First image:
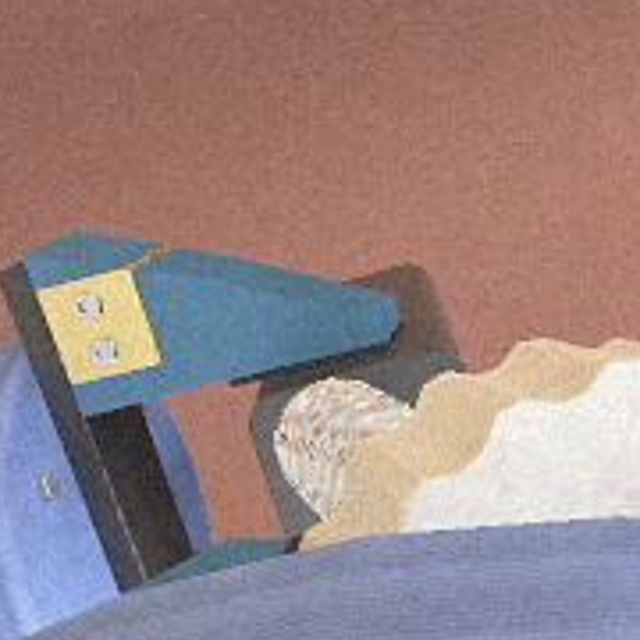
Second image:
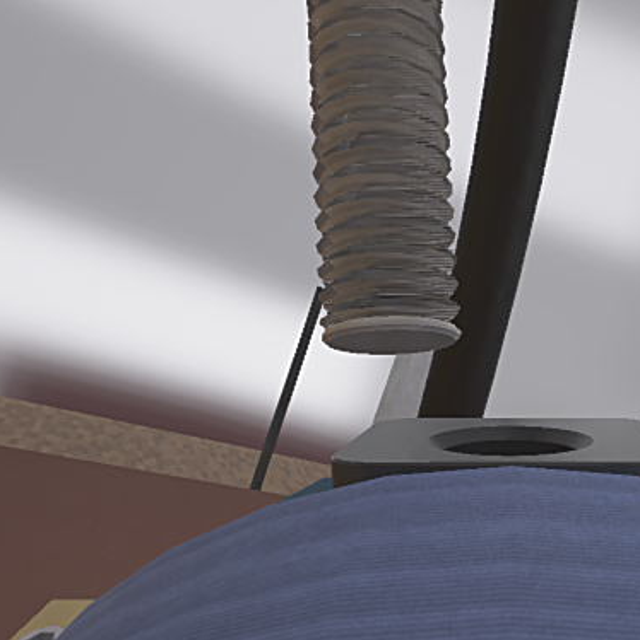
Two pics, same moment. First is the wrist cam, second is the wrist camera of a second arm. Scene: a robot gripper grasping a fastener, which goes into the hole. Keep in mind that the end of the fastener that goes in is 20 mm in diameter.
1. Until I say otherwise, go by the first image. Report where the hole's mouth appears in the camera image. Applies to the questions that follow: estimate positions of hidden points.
x=375, y=504
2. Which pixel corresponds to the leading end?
x=336, y=438
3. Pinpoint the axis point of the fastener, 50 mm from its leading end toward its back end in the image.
x=411, y=496
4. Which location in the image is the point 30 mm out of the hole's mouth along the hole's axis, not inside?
x=378, y=566
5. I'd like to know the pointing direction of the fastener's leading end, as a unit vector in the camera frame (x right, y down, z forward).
[-0.36, -0.12, 0.92]
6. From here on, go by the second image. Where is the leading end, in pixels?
x=392, y=343
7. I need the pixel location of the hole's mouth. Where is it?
x=510, y=439
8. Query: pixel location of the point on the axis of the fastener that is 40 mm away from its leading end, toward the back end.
x=379, y=76
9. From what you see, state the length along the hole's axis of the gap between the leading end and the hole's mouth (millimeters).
14 mm
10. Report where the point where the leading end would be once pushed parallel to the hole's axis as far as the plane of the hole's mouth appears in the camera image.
x=394, y=441
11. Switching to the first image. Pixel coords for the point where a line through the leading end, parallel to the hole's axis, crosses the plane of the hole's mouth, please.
x=337, y=416
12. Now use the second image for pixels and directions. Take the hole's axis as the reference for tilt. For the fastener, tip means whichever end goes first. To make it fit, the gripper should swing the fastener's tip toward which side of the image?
Left
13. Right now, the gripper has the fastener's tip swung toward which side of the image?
Right
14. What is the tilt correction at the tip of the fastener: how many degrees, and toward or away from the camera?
13° away from the camera
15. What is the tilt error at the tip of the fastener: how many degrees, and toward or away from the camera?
13° toward the camera
